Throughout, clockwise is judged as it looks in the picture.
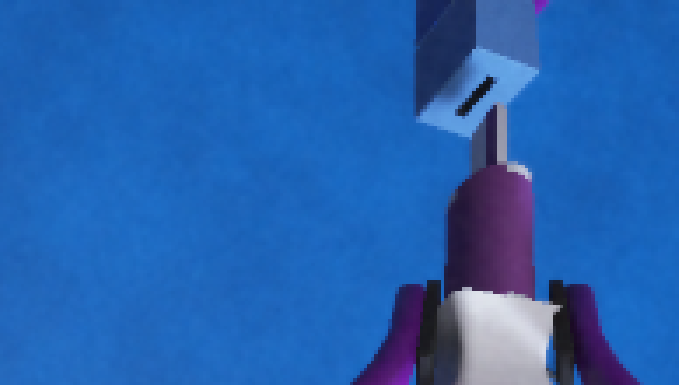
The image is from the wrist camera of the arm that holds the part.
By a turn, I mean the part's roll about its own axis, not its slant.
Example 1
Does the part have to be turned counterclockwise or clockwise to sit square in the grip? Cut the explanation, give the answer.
Counterclockwise
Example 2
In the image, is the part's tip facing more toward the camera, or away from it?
Away
